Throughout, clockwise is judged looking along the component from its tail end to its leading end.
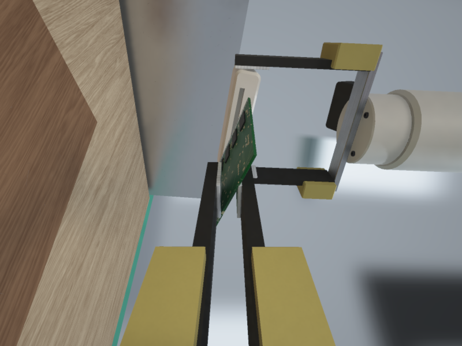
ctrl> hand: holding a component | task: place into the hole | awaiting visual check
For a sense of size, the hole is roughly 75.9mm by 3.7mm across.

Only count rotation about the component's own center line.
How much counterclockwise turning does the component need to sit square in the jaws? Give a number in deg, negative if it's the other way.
20

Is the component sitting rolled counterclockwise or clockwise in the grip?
clockwise
